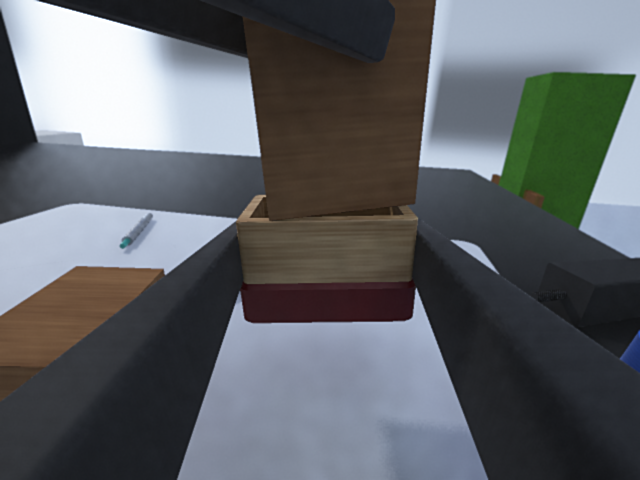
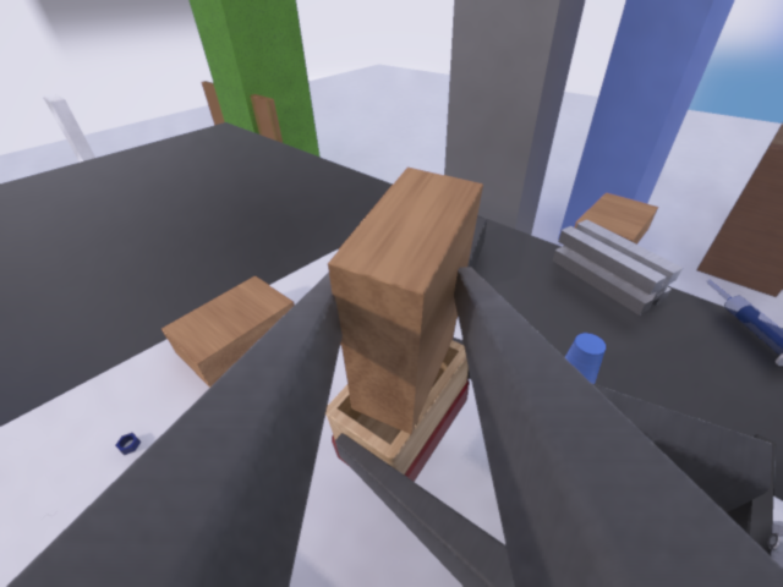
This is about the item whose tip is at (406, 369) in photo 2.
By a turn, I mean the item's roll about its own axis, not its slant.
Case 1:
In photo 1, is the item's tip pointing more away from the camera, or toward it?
away

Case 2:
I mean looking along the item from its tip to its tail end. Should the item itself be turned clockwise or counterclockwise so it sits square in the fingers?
clockwise

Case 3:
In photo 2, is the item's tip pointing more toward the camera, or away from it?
away
